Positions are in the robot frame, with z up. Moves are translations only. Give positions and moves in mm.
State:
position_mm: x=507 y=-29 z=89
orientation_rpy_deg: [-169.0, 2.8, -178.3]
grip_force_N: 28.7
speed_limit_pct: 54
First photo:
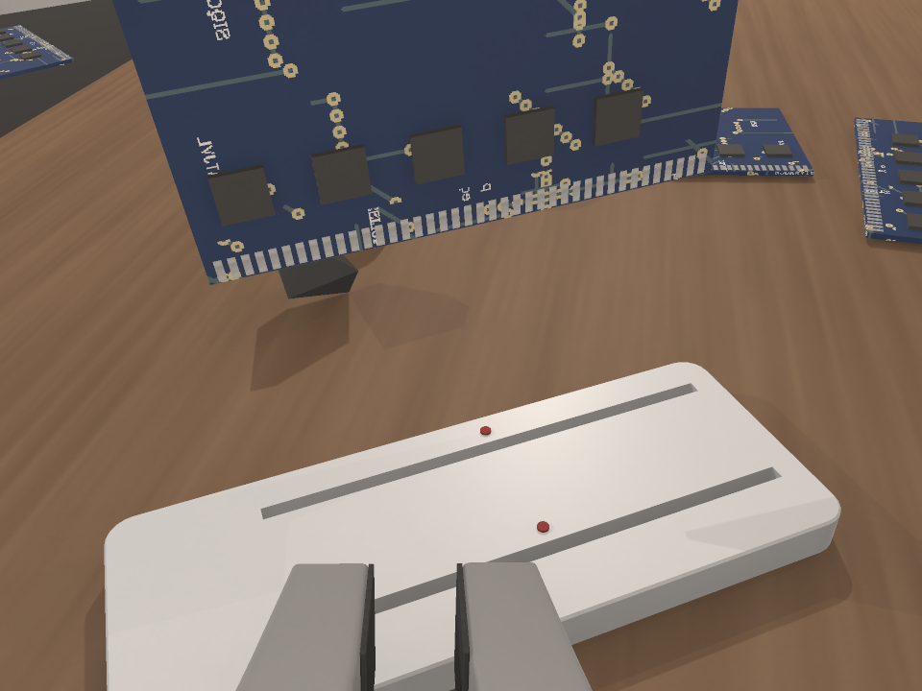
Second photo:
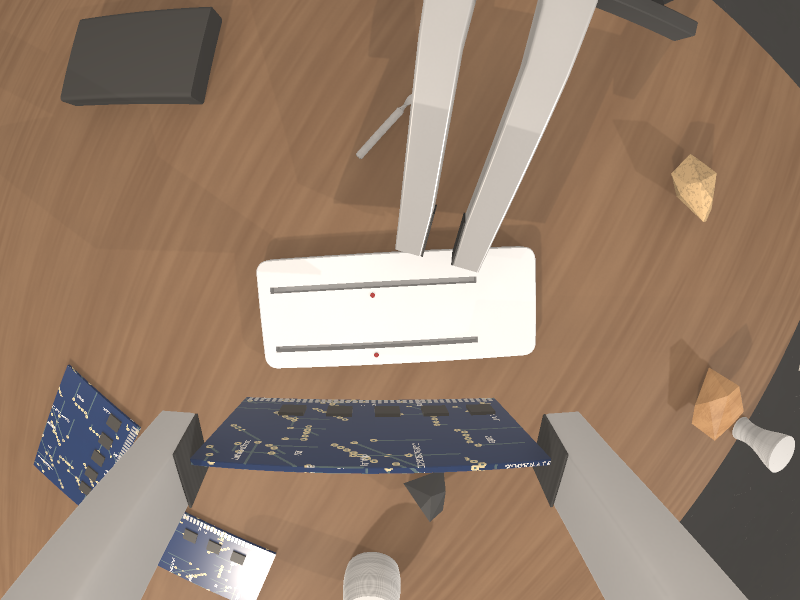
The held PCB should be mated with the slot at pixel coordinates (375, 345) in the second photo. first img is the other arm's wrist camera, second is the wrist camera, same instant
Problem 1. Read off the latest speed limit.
54%

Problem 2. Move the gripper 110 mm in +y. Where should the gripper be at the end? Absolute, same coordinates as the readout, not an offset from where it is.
x=507 y=81 z=89
